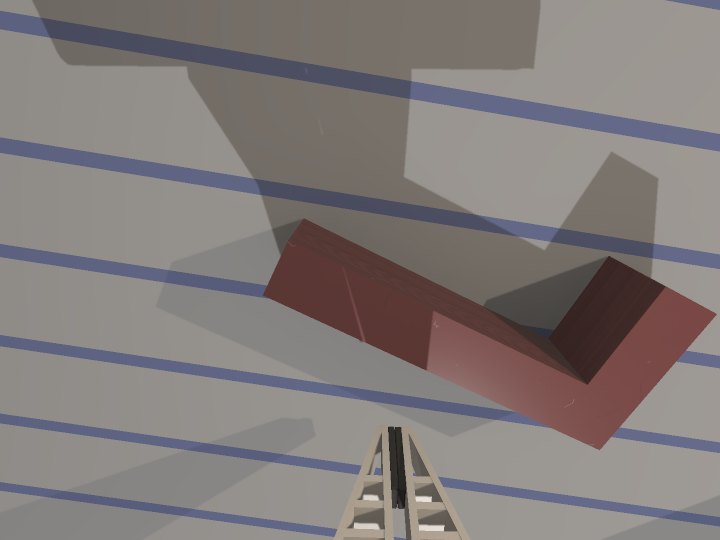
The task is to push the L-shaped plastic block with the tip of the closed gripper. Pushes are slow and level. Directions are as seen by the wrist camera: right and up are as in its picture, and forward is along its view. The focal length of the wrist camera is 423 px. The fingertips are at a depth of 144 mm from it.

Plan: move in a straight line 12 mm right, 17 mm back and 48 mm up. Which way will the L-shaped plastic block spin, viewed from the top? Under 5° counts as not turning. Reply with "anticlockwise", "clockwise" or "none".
clockwise

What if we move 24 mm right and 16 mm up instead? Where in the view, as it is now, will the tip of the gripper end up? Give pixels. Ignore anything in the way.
(464, 389)

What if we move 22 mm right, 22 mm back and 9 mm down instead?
(475, 497)

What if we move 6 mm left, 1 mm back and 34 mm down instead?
(376, 538)

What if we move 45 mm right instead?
(526, 435)

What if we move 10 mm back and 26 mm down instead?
(396, 531)
